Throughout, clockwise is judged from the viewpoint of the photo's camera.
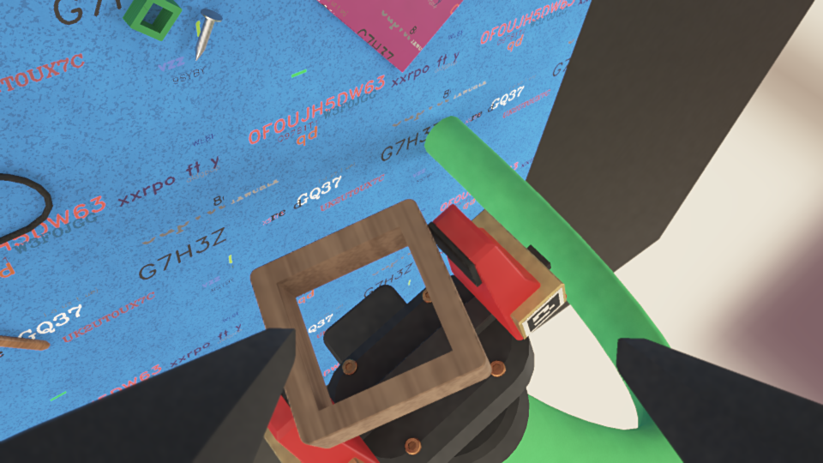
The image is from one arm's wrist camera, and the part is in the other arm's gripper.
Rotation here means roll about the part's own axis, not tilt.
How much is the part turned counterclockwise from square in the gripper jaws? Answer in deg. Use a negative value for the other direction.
-18
